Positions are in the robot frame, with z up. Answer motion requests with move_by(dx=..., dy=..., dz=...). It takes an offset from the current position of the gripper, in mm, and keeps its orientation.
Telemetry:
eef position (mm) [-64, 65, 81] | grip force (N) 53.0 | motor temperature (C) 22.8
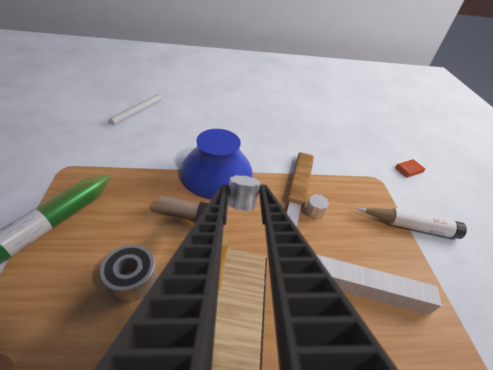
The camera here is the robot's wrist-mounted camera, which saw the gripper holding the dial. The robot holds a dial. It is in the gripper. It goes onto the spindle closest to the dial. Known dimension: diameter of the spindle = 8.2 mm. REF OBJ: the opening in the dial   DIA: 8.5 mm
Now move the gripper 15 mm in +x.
move_by(dx=15, dy=0, dz=0)

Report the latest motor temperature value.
22.8 C
